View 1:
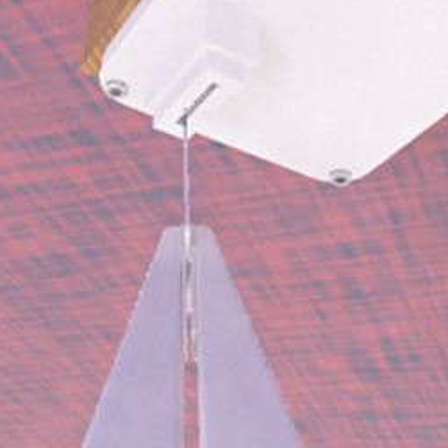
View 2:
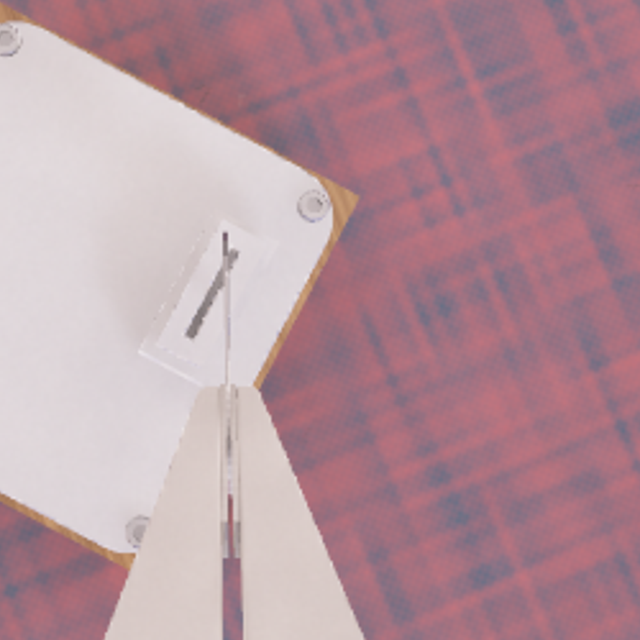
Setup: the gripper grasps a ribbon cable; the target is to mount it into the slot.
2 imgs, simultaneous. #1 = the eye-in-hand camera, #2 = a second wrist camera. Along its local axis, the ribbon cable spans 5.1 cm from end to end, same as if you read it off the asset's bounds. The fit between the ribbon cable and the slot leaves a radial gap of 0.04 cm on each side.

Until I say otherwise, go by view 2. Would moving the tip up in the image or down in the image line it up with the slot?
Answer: down

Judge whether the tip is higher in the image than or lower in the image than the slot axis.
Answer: higher

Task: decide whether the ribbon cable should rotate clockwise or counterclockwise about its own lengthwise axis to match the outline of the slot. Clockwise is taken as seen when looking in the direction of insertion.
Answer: clockwise

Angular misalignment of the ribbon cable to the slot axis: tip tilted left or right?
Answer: right

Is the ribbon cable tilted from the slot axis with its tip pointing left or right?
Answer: right

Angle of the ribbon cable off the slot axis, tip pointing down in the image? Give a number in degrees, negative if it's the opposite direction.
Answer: -30

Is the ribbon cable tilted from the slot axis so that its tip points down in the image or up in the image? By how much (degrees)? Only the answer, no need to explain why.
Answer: up, 30°
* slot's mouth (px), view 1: (196, 105)
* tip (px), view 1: (185, 143)
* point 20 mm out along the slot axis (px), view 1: (188, 184)
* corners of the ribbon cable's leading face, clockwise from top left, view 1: (182, 107), (186, 107), (188, 178), (185, 178)
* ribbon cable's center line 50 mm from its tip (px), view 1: (188, 268)
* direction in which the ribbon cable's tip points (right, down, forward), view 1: [0.02, -0.43, 0.90]
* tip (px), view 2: (226, 277)
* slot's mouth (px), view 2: (212, 293)
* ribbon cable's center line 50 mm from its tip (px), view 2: (229, 437)
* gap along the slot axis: 9 mm
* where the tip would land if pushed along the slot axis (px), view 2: (221, 282)
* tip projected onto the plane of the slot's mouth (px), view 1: (189, 110)
